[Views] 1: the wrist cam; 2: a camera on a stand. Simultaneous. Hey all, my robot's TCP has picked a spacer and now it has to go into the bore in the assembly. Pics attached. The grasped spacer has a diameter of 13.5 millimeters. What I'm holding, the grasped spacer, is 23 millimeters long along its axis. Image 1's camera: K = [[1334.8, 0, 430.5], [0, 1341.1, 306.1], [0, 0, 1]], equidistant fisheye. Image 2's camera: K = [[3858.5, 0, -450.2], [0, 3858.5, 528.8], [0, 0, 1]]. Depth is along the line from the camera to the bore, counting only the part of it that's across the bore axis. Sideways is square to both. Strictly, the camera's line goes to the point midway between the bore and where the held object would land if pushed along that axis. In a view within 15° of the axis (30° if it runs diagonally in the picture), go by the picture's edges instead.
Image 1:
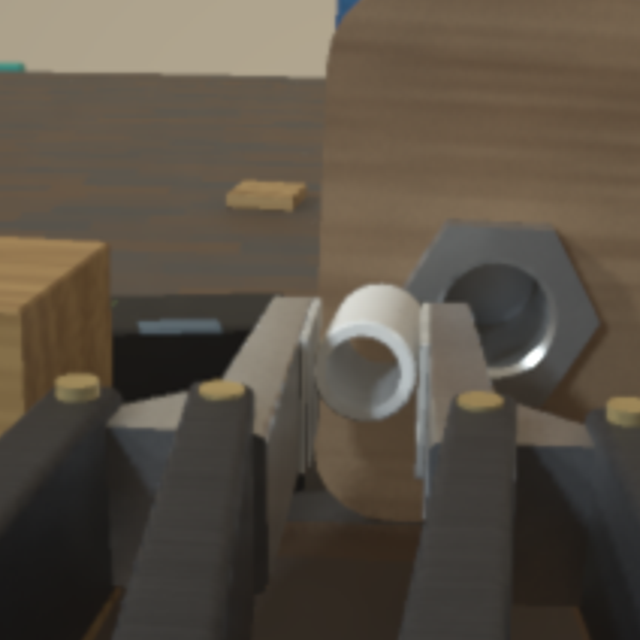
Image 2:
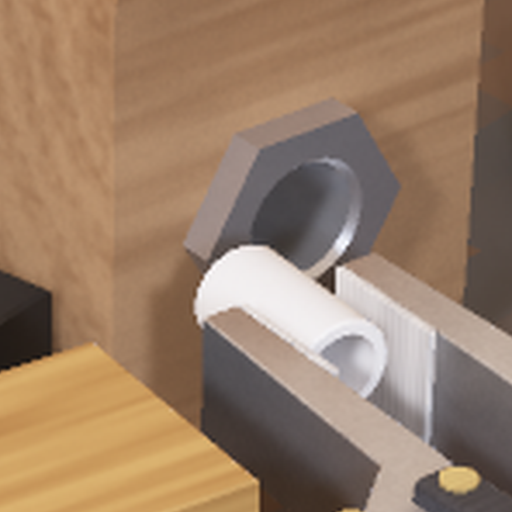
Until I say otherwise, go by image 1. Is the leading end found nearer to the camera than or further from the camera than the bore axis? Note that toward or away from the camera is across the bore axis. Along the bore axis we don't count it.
Nearer
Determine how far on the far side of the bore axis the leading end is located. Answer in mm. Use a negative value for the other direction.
-2.4
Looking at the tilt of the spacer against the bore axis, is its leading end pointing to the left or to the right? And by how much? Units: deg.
Right, 5 degrees
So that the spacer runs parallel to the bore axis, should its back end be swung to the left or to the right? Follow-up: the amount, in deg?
Right, 5 degrees
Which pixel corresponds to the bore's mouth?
(495, 318)
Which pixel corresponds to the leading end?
(381, 330)
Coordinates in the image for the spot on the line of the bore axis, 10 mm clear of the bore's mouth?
(500, 336)
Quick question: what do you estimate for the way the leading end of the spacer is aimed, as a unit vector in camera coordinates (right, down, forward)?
[0.07, -0.22, 0.97]
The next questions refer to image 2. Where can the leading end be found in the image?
(240, 293)
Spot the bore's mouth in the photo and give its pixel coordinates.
(305, 223)
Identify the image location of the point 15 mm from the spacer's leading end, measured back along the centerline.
(306, 343)
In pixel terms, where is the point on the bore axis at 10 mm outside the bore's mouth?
(354, 255)
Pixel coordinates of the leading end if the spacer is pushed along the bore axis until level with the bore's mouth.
(199, 265)
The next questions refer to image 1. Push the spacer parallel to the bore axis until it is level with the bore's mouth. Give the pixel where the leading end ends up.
(382, 314)
